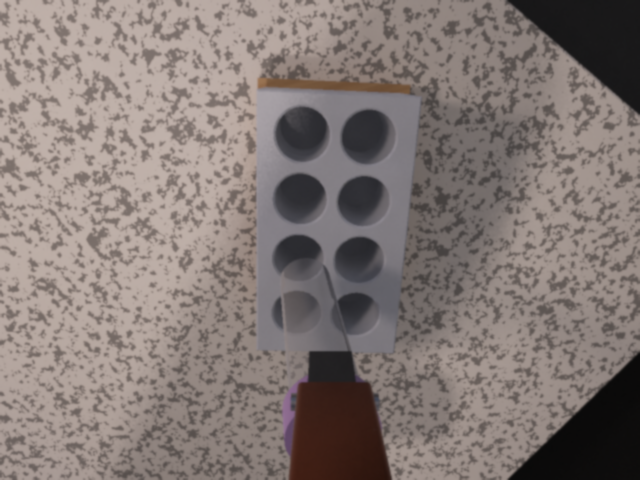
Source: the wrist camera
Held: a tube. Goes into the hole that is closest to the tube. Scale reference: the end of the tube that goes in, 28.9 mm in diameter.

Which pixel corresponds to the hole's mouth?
[298, 259]
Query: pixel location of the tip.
[305, 280]
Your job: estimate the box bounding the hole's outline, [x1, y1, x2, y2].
[274, 235, 323, 281]
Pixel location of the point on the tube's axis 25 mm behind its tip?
[309, 302]
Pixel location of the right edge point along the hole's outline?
[323, 259]
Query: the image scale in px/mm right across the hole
1.6
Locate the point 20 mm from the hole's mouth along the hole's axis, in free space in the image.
[298, 271]
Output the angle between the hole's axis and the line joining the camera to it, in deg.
21
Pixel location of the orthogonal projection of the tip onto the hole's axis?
[298, 276]
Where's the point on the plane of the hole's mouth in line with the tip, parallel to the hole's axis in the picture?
[305, 262]
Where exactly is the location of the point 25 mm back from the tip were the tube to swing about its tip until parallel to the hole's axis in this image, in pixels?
[304, 299]
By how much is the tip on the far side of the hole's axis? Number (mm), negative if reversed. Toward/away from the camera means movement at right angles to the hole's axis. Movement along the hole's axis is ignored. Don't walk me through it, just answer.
2.3
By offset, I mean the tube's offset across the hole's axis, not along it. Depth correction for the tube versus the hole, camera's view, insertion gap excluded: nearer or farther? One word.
nearer
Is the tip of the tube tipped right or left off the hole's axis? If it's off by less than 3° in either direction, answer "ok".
left
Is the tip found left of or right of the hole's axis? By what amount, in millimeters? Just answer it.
4.0 mm right
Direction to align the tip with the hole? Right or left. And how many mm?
4.0 mm left
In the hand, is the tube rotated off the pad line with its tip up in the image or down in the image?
up
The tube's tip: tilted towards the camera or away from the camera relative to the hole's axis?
towards
